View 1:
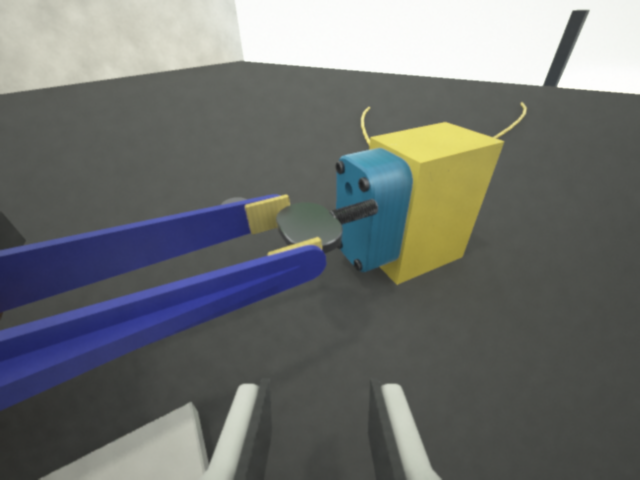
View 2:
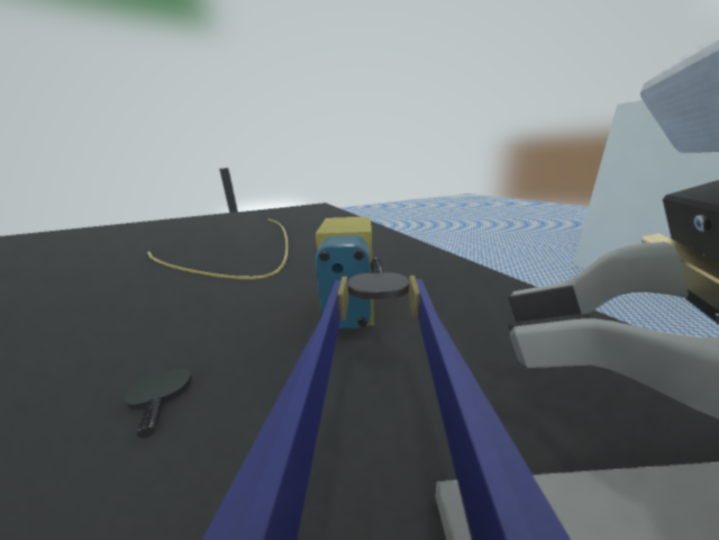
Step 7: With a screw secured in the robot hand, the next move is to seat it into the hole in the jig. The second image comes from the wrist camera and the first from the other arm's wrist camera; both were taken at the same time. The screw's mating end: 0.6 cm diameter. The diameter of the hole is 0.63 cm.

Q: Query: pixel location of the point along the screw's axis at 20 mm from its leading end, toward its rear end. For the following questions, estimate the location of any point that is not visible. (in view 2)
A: (377, 279)

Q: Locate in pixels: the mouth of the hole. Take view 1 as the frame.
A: (348, 189)

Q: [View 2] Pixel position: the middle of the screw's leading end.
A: (375, 263)

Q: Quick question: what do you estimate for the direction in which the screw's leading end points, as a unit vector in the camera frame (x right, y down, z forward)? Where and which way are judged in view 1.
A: [0.90, -0.29, 0.34]

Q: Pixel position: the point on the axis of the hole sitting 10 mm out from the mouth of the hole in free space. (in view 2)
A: (335, 276)

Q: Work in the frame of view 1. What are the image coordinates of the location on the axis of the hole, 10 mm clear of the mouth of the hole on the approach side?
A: (327, 195)

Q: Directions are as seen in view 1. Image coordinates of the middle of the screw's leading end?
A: (373, 206)

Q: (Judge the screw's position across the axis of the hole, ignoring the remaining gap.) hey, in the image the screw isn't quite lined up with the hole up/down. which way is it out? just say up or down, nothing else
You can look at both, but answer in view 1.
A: down

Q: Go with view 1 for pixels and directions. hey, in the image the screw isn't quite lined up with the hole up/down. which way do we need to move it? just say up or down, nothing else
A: up

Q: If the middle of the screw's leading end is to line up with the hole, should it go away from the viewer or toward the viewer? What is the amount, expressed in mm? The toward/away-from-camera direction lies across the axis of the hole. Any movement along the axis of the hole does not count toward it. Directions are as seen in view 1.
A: away, 18.7 mm

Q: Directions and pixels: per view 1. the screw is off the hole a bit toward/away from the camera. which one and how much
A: toward, 18.7 mm

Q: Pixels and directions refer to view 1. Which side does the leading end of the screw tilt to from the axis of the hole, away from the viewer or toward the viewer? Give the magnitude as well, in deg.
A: 0°

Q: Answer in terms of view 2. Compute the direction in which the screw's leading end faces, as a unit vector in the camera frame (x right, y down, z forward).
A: [0.02, -0.38, 0.93]

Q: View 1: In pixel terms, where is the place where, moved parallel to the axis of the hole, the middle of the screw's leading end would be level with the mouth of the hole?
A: (377, 205)

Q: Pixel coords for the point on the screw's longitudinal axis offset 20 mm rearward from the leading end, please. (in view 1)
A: (324, 221)

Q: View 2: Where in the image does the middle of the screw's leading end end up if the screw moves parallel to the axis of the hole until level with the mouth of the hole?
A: (375, 262)

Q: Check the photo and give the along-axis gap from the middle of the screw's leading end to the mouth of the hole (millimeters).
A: 1.8 mm

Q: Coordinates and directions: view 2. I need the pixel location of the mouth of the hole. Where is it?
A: (337, 268)
